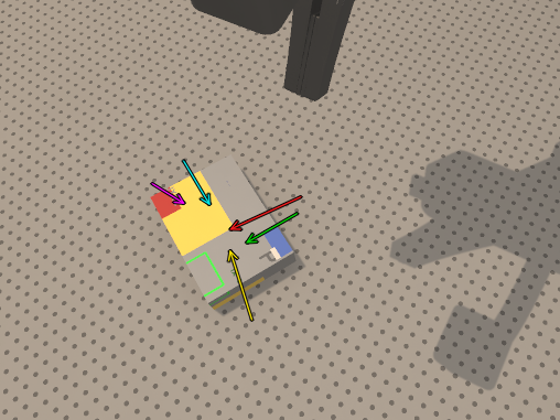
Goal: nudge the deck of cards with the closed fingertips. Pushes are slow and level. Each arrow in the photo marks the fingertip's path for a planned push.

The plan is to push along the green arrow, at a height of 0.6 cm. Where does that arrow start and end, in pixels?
From (297, 213) to (247, 242)

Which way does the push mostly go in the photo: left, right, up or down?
left

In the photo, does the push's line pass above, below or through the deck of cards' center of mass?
Below it

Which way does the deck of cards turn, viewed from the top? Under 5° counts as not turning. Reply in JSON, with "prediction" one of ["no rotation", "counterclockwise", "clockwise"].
{"prediction": "clockwise"}
